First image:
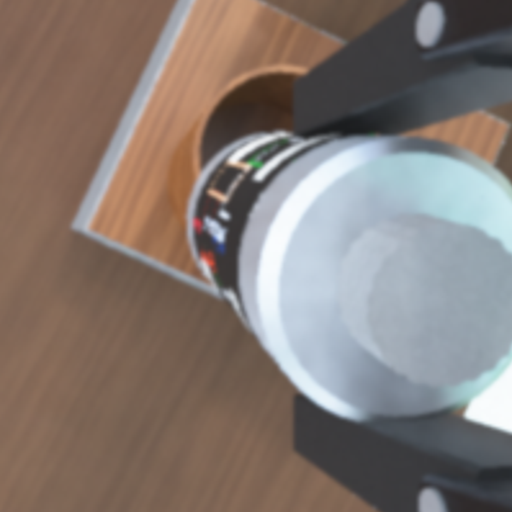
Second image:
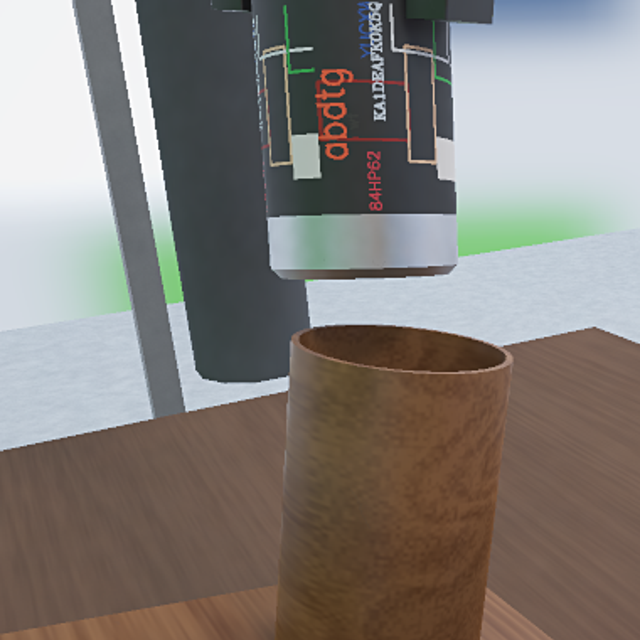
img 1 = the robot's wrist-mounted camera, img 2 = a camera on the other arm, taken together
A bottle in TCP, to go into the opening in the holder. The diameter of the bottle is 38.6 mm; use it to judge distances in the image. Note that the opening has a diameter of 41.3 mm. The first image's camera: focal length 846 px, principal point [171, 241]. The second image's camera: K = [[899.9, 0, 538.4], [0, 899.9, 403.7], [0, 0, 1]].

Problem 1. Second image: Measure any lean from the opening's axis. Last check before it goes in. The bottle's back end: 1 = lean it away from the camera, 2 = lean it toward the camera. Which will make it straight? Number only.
2
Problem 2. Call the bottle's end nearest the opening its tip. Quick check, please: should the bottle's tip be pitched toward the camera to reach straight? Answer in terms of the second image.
No
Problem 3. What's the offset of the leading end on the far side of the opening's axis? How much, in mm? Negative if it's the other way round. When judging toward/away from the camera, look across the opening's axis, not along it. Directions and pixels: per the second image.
14.1
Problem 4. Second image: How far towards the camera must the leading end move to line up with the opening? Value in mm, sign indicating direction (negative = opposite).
14.1
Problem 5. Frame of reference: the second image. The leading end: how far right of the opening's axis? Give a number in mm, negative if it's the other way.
-8.8
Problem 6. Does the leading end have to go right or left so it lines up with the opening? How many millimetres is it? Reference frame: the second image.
right, 8.8 mm
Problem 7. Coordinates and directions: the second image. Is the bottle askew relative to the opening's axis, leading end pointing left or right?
right
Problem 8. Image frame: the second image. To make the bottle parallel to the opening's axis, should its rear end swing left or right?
right
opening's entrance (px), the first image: [285, 157]
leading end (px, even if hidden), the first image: [271, 219]
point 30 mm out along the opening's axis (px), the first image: [319, 138]
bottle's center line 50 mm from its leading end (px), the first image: [338, 252]
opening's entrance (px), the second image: [404, 346]
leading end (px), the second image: [366, 275]
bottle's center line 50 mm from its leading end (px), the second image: [353, 24]
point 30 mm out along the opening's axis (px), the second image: [417, 194]
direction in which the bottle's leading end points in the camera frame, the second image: [0.02, 0.98, 0.18]
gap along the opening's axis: 11.5 mm
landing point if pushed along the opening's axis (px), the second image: [362, 329]
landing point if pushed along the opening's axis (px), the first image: [261, 222]
